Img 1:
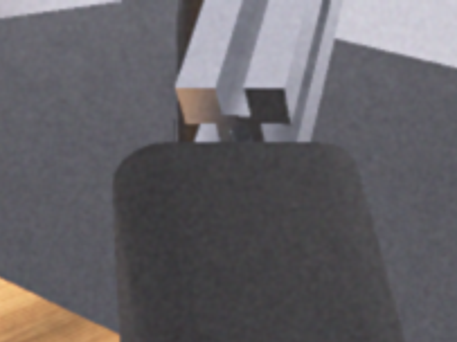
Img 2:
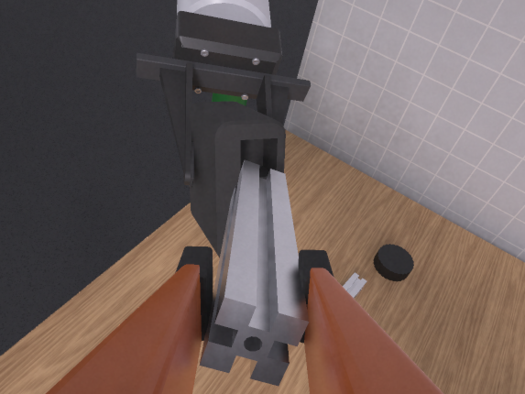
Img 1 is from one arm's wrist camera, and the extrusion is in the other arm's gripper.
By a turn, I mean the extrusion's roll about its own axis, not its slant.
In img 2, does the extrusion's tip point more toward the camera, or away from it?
away
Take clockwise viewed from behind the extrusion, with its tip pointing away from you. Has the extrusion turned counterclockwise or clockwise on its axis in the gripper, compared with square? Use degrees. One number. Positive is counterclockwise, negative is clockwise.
-17
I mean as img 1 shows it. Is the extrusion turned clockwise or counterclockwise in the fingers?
counterclockwise
